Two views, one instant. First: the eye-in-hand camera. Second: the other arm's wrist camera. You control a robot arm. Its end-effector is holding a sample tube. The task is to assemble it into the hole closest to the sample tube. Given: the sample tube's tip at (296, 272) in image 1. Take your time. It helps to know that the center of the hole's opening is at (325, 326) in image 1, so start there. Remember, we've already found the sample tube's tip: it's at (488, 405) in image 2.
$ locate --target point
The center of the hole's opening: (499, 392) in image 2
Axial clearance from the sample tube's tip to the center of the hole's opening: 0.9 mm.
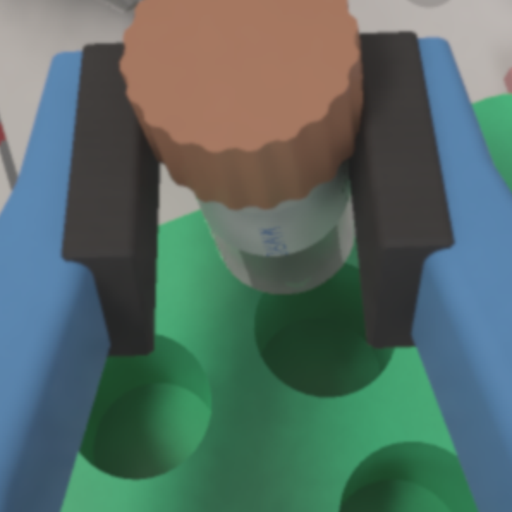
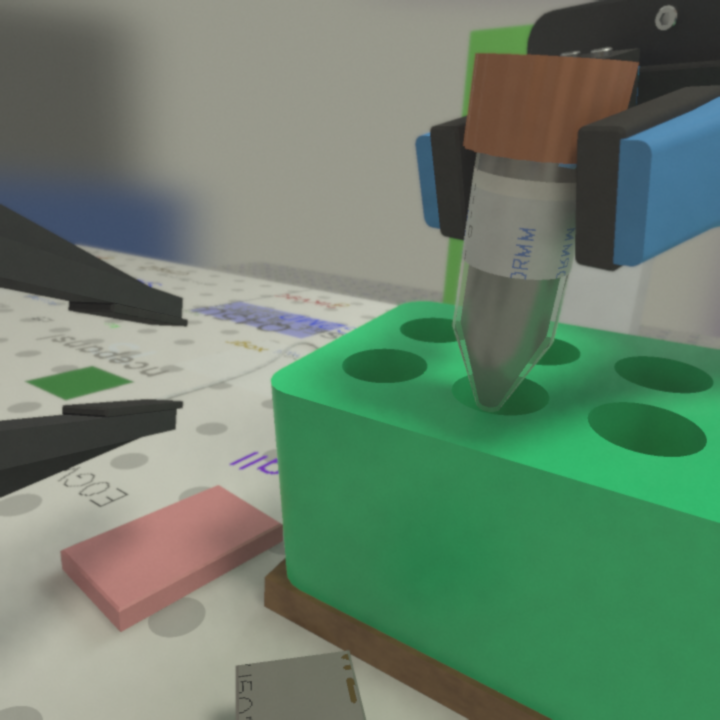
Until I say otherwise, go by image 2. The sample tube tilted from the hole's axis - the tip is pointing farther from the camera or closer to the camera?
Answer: Farther
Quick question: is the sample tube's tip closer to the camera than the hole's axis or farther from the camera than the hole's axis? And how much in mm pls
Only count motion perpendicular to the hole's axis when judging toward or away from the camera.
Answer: Closer, 8.4 mm
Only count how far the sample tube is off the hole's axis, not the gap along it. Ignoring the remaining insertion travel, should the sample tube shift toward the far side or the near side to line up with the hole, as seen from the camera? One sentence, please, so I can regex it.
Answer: It should shift toward the far side.
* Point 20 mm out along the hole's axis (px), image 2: (508, 300)
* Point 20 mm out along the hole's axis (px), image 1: (332, 275)
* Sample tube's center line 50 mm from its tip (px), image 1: (251, 98)
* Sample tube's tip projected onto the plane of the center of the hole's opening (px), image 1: (296, 274)
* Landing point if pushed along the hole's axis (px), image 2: (487, 409)
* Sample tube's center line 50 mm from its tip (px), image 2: (540, 132)
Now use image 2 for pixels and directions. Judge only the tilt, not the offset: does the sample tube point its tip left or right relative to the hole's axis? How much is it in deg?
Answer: Left, 5 degrees
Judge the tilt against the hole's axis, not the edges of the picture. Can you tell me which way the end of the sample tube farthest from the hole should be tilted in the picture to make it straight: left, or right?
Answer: Left
